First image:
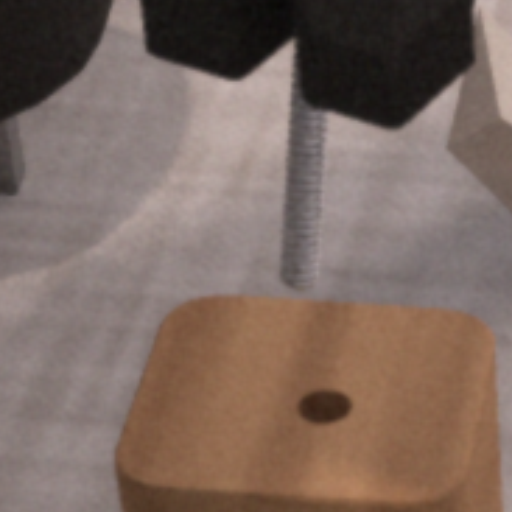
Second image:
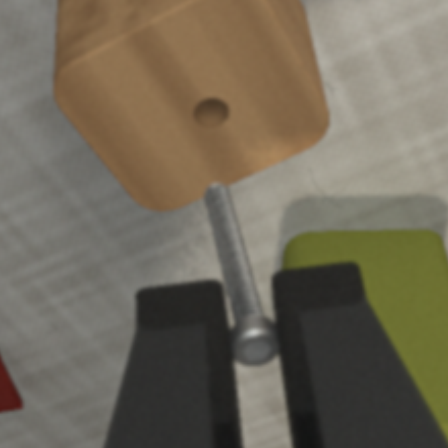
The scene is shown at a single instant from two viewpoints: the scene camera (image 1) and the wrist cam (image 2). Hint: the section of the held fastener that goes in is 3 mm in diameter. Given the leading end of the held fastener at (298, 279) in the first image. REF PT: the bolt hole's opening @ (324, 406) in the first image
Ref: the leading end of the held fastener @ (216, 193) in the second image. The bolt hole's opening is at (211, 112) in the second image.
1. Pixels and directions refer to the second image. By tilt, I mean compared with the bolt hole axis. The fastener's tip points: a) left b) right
a
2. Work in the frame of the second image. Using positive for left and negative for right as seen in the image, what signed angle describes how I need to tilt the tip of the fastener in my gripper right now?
-5°
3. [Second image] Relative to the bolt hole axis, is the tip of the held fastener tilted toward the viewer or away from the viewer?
Away
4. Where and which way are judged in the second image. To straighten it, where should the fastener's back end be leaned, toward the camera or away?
It should be leaned away from the camera.
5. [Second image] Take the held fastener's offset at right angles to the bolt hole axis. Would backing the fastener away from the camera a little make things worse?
Yes
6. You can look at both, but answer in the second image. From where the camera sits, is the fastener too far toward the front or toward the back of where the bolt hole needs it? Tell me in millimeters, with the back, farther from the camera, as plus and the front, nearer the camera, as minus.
+1 mm
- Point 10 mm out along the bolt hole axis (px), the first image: (315, 304)
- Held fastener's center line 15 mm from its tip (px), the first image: (309, 107)
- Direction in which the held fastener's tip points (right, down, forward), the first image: [-0.18, 0.77, 0.61]
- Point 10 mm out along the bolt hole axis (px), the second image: (217, 167)
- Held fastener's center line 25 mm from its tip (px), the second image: (255, 343)
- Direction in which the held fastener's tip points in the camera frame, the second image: [-0.14, -0.66, 0.74]
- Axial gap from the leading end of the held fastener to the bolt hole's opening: 13 mm
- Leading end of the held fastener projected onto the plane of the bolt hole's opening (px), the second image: (208, 121)
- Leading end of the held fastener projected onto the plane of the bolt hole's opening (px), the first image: (311, 413)
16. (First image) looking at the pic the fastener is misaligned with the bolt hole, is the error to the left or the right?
to the left
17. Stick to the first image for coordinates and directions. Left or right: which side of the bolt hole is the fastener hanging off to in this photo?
left
